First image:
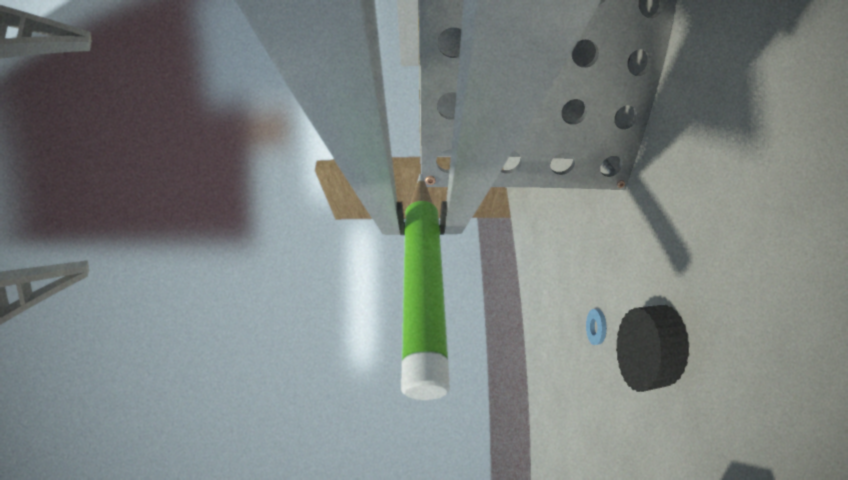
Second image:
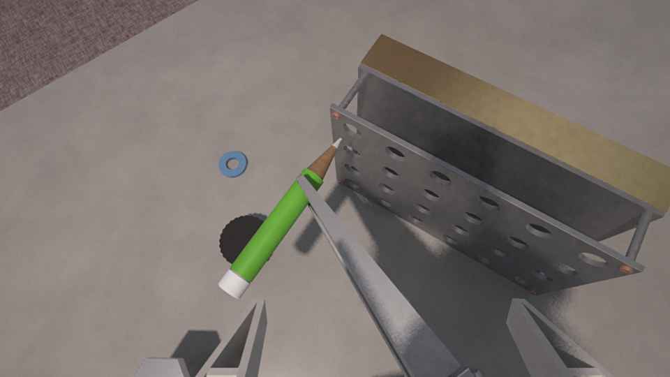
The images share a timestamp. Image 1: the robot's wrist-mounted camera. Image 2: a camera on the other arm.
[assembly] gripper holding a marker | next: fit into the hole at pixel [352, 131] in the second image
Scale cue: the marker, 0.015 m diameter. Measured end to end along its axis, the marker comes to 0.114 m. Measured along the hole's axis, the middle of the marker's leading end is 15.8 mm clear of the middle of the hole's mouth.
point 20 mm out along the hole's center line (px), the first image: (452,181)

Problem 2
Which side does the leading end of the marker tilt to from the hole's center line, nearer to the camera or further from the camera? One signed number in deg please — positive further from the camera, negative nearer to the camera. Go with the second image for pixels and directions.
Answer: -0.9
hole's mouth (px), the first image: (449,161)
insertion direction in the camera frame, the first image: [0.00, -0.68, 0.73]
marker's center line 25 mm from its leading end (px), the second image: (318,168)
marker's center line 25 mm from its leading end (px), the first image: (421,205)

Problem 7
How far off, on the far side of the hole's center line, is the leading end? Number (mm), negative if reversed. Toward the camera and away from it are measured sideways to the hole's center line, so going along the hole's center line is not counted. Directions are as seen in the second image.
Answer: -15.8
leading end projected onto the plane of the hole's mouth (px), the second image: (353,119)
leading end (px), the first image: (421,175)
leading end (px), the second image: (340,138)
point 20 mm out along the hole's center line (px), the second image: (336,153)

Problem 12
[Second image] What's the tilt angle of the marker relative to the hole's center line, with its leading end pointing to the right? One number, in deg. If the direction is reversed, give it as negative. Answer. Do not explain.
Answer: 1.4

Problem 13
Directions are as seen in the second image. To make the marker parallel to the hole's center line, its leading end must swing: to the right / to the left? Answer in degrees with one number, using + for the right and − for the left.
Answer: -1.4
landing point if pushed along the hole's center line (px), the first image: (420,159)

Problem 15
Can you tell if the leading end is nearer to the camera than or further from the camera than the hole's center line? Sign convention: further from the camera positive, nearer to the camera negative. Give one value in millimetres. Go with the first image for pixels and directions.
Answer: -2.4

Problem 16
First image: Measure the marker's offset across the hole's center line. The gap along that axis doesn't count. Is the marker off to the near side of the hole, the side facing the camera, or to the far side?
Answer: near
